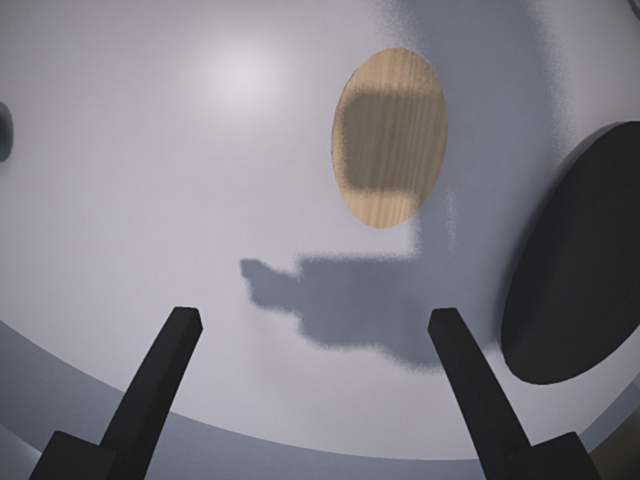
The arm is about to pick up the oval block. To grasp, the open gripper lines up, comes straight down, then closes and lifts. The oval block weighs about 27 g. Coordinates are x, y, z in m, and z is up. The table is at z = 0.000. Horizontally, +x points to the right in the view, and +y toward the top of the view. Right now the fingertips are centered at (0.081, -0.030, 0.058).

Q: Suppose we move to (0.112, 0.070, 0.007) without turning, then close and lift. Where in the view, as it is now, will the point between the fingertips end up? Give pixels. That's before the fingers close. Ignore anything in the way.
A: (387, 51)

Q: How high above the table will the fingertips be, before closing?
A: 0.007 m

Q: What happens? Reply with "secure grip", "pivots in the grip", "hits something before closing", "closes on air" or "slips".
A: slips

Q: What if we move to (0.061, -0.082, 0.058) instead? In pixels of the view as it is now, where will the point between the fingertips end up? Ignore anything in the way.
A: (274, 406)

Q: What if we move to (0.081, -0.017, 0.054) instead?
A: (315, 290)

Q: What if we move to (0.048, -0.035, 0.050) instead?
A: (233, 320)

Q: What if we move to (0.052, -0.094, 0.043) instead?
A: (262, 397)

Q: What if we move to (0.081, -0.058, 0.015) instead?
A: (315, 313)

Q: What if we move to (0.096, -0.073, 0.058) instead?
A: (351, 395)

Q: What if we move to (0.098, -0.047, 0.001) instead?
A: (347, 282)

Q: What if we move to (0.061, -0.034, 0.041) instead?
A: (268, 305)
